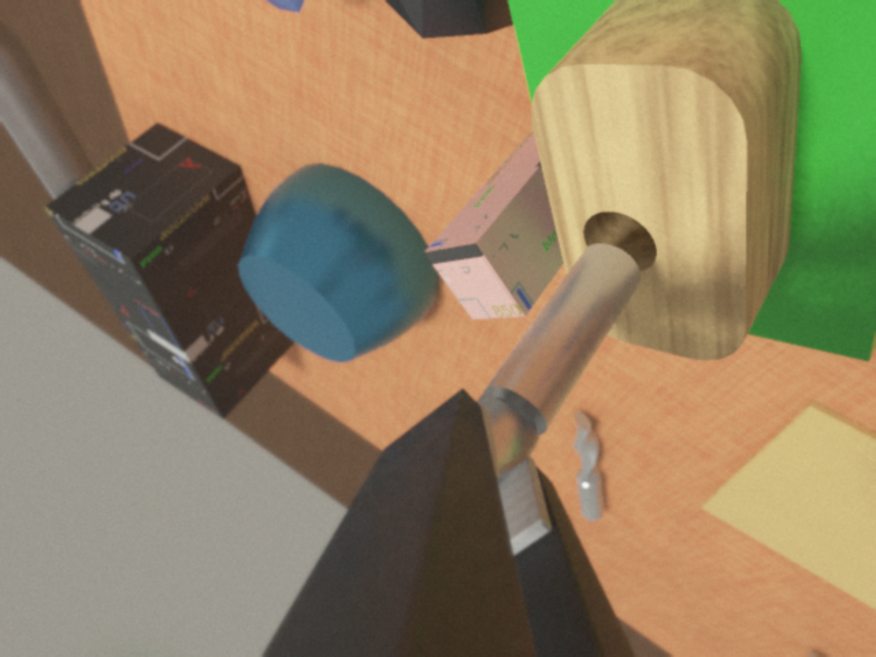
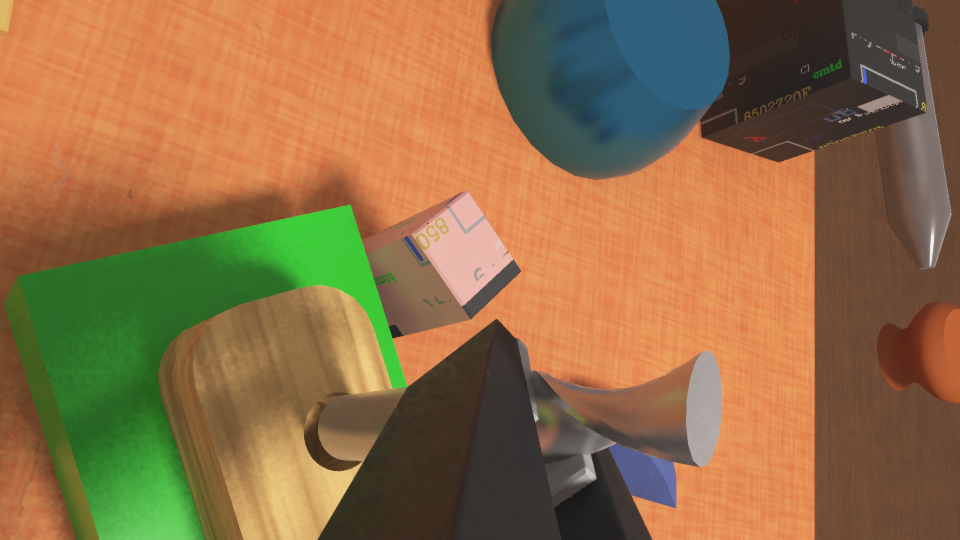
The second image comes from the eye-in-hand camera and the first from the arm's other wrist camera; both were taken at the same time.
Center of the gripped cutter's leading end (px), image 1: (613, 264)
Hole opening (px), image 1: (619, 243)
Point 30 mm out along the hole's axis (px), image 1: (542, 354)
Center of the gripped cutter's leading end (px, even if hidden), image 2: (345, 427)
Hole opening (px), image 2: (340, 431)
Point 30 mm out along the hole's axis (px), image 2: (418, 427)
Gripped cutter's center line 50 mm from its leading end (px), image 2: (502, 418)
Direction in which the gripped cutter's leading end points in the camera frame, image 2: [-0.57, 0.19, 0.80]
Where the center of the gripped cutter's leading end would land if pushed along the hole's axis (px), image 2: (334, 428)
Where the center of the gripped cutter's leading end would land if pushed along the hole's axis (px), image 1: (624, 248)
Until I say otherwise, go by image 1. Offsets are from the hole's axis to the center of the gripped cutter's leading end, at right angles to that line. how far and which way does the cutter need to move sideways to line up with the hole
1.4 mm left
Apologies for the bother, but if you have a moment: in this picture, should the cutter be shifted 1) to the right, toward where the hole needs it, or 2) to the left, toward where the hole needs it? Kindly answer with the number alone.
2
